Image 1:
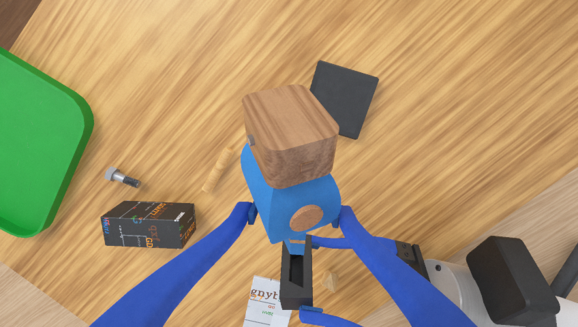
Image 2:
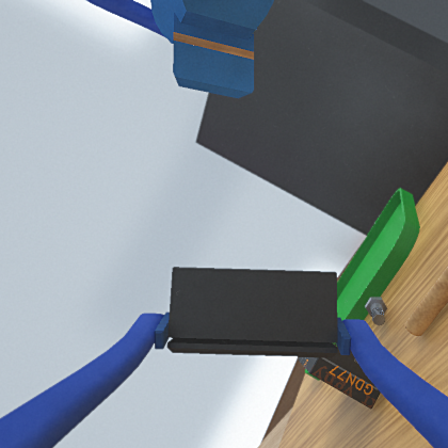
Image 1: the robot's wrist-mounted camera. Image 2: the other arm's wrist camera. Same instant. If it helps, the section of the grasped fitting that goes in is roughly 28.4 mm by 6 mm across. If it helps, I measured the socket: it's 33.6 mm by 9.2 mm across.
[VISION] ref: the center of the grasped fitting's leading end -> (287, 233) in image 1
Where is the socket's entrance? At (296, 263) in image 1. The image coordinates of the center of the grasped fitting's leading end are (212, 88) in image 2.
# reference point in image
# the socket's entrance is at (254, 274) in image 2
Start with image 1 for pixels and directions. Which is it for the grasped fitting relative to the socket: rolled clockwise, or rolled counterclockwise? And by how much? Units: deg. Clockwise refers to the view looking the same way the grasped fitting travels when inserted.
Counterclockwise, 24°

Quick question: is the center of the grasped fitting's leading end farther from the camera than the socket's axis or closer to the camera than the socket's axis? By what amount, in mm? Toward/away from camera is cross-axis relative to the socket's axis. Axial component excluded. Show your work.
Image 1: tip at (287, 233), socket at (296, 263)
Image 2: tip at (212, 88), socket at (254, 274)
Let g be the gap along the axis, d the offset away from image 1's camera, and s the offset to the right in image 1
s ≈ -3.4 mm
In image 1 it looks 14.6 mm out along the axis: 0.45 g + 0.89 d + 0.02 s = 14.6
In image 2 it looks 62.3 mm out along the axis: 0.99 g - 0.02 d + 0.16 s = 62.3
Solving: g = 63.2 mm, d = -15.5 mm
Answer: Closer, 15.5 mm

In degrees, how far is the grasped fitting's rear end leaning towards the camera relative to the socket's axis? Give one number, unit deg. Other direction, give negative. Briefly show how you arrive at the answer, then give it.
If it were straight, the grasped fitting would be seen about 33° from end-on
It's seen about 30° from end-on
Its rear end leans 33 - 30 = 3° closer to the camera, so its tip points farther from the camera
Answer: 3

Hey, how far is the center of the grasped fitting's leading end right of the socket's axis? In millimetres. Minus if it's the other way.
-3.4

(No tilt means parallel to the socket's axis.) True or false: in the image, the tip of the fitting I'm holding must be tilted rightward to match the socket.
True

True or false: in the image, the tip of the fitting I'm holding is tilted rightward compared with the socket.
False
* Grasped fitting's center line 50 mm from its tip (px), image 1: (287, 167)
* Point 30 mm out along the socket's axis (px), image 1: (294, 240)
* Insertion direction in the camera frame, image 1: [0.07, 0.72, 0.69]
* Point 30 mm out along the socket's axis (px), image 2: (257, 182)
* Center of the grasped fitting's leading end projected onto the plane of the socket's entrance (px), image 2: (202, 273)
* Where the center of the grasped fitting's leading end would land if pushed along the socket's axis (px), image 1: (294, 286)
